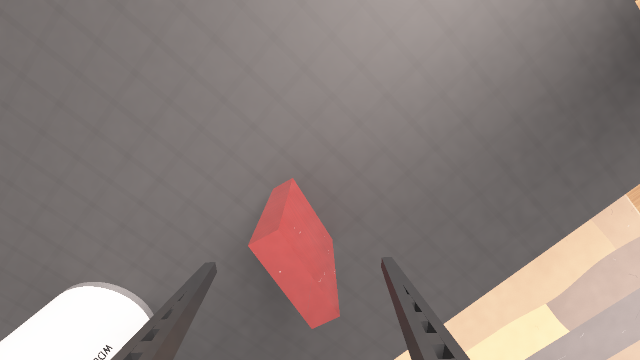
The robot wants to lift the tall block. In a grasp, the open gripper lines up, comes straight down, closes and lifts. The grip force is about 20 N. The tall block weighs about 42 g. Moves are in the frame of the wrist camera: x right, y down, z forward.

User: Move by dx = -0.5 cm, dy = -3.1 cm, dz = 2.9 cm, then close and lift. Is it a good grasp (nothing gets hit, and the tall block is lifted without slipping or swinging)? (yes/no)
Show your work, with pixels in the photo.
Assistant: Open fingertips: (227, 190) and (358, 186)
Their height above the table: 2.5 cm
Way in: clear.
The fingers overlap it by 3.9 cm from their tips.
They only catch its edge, so the first finger pushes it aside.
Answer: no

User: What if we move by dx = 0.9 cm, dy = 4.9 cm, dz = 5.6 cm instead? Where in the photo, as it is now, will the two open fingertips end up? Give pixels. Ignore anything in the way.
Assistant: (264, 315) and (374, 312)

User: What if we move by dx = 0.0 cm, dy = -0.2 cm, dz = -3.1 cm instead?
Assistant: (177, 293) and (404, 286)

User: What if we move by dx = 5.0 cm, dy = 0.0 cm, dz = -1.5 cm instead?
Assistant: (337, 280) and (528, 275)

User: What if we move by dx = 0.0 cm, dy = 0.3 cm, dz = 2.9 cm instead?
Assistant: (237, 254) and (368, 250)

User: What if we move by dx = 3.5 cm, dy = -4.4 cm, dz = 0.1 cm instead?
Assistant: (299, 161) and (462, 156)
